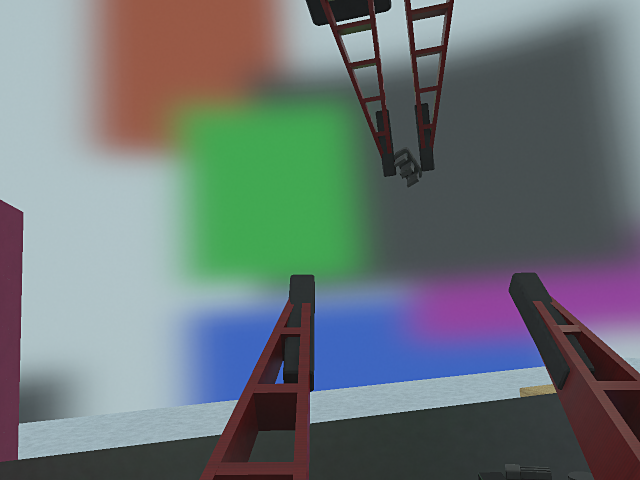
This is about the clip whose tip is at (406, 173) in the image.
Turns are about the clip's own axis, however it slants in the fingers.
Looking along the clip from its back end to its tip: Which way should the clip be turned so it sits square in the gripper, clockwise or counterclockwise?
Counterclockwise
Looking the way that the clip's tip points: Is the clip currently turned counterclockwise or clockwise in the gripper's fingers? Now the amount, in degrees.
24 degrees clockwise
